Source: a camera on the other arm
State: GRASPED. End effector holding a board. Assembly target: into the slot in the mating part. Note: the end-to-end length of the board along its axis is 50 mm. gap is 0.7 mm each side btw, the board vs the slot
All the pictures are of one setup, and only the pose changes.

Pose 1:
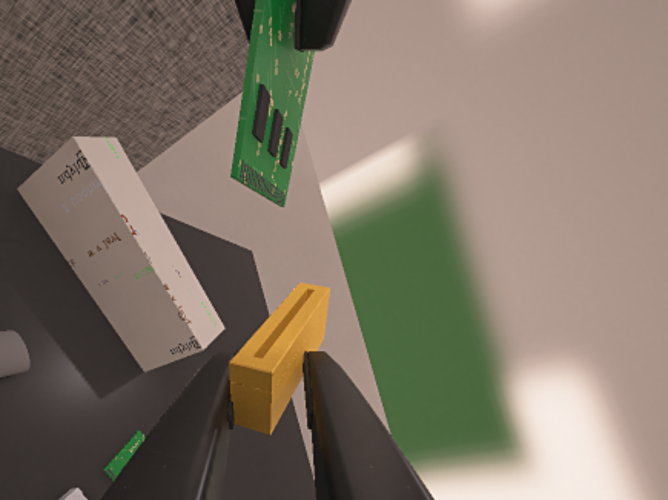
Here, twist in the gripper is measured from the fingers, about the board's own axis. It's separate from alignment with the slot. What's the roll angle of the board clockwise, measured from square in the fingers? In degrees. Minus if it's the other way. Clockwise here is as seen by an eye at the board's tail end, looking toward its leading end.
-1
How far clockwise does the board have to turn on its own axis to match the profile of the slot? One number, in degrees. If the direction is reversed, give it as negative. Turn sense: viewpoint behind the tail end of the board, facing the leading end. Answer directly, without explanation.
+6
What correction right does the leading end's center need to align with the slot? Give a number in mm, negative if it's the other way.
+8.9
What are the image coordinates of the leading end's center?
[263, 196]
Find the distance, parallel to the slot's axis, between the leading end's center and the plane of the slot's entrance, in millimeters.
37.0 mm

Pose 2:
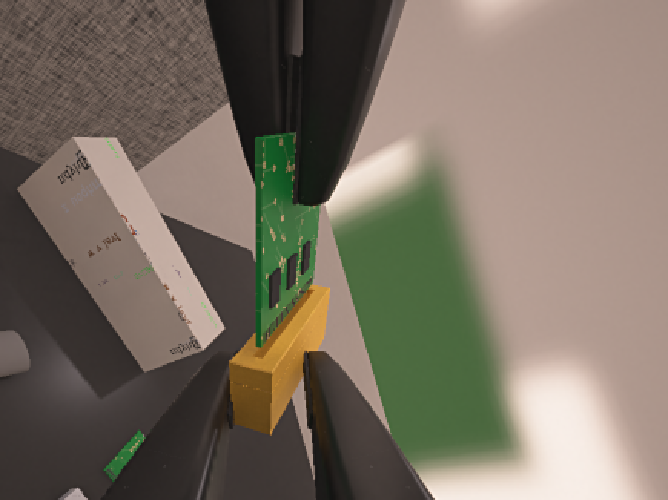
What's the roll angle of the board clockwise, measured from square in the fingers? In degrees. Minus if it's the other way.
0
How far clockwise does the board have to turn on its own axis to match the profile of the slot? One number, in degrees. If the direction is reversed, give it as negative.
0
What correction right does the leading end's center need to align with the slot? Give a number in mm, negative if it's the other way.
0.0
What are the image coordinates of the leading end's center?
[289, 310]
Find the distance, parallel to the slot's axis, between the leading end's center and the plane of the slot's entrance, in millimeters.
2.9 mm

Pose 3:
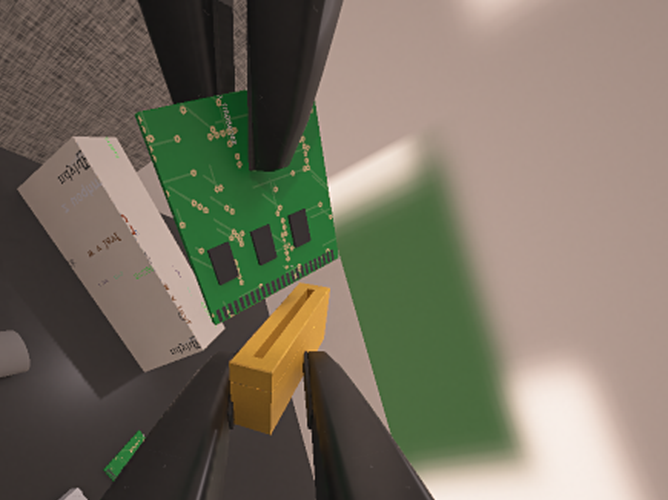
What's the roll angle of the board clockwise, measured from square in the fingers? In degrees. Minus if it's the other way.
+28
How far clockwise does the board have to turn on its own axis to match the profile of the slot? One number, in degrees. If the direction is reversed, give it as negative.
-28
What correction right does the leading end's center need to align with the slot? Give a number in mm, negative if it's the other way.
+2.6
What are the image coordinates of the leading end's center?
[282, 288]
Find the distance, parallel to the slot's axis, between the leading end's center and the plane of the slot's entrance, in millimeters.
12.3 mm

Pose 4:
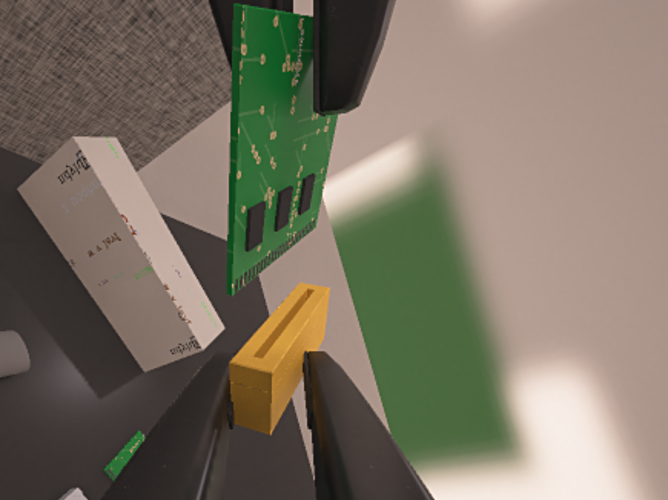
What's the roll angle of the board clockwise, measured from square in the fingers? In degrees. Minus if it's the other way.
+10
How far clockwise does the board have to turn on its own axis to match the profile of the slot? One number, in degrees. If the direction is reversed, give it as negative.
-6
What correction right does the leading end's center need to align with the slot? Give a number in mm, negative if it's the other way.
+4.1
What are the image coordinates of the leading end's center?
[278, 256]
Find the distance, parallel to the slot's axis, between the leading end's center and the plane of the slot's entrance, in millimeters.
23.0 mm

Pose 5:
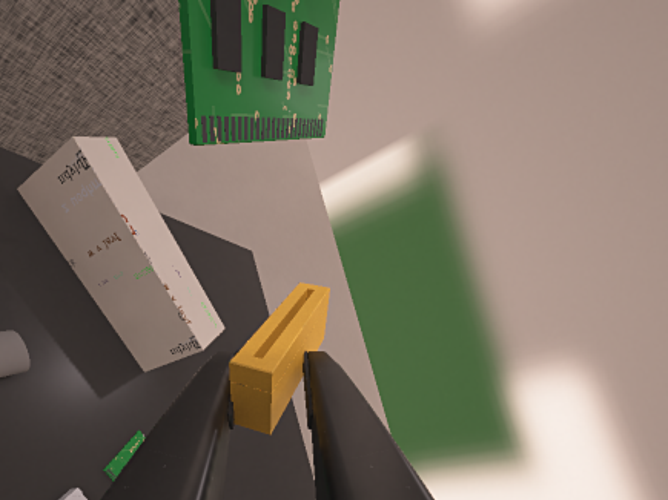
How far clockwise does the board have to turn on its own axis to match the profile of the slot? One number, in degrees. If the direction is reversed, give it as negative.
-9
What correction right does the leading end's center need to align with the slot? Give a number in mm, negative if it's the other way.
+5.9
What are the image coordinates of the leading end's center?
[273, 140]
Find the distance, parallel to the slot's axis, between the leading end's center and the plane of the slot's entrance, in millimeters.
51.9 mm

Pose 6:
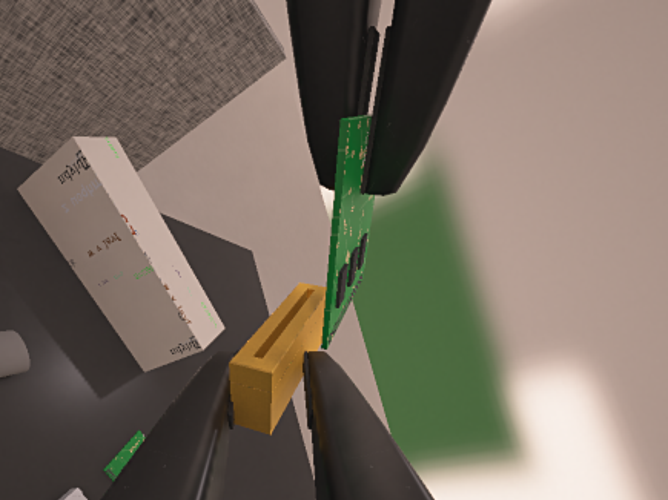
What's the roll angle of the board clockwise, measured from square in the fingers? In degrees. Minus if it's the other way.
0
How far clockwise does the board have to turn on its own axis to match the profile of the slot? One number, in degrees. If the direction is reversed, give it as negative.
0
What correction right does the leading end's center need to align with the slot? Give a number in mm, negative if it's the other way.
-17.9
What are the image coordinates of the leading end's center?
[345, 308]
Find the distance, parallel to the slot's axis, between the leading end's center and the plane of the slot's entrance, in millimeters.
7.1 mm

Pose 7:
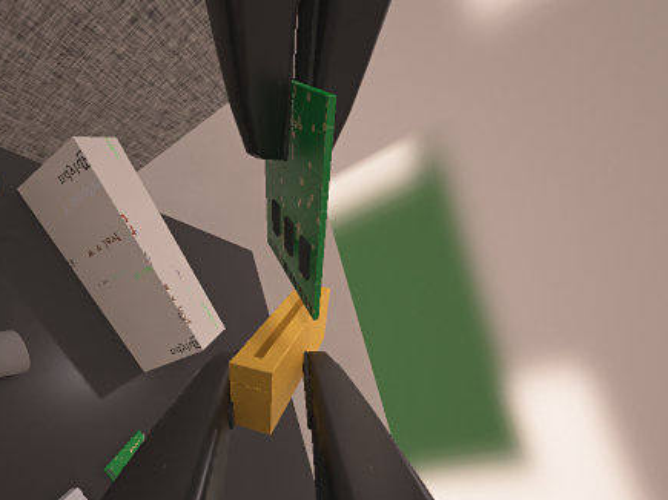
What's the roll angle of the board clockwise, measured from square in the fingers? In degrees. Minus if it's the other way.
+10
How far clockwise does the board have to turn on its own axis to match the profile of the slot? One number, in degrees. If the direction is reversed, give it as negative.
+37
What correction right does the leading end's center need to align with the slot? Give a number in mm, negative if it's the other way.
+0.6
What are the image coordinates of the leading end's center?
[289, 275]
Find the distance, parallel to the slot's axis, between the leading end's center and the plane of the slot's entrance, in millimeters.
13.5 mm

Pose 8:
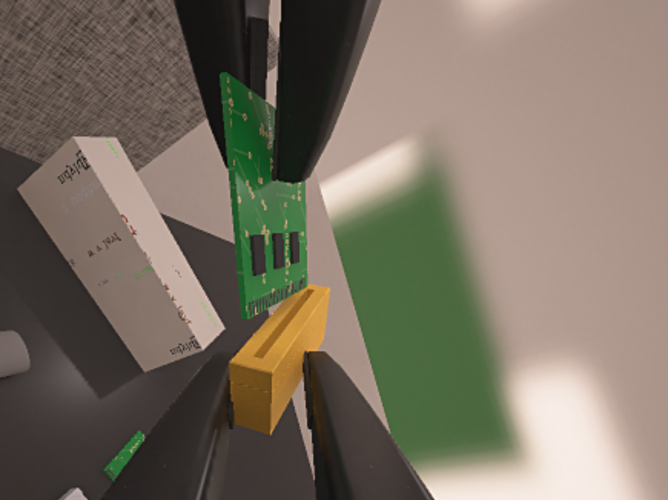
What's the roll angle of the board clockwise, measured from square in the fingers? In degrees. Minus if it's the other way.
+2
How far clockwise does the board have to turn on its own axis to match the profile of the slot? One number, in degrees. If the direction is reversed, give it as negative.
0
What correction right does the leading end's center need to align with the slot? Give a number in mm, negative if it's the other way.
+2.7
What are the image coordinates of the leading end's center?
[281, 300]
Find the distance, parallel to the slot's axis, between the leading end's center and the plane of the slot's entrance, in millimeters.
9.6 mm
